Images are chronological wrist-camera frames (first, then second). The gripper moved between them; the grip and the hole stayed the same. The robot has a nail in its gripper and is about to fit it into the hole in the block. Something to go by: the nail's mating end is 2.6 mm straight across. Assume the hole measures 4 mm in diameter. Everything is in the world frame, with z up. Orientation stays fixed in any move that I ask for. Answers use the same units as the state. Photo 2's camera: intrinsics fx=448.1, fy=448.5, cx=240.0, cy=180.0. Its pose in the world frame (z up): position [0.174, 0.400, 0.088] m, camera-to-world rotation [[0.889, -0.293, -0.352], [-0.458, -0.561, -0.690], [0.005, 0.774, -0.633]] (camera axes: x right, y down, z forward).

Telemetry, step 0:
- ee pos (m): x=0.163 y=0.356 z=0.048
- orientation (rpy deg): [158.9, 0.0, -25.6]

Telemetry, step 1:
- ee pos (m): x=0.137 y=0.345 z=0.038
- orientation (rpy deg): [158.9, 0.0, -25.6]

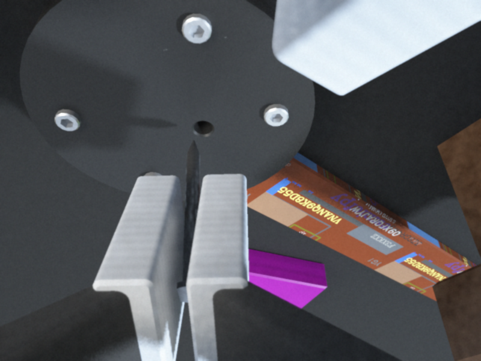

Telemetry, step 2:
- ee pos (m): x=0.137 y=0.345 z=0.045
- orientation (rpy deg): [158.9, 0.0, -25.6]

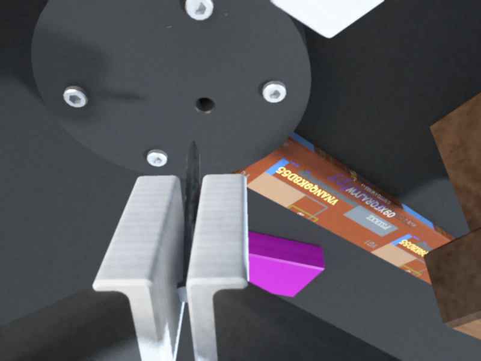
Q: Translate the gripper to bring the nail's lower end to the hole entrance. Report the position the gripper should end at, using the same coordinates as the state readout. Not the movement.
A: x=0.138 y=0.344 z=0.034
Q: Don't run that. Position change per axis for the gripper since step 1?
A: x=0.000 y=0.000 z=0.007
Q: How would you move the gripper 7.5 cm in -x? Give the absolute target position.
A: x=0.062 y=0.345 z=0.045
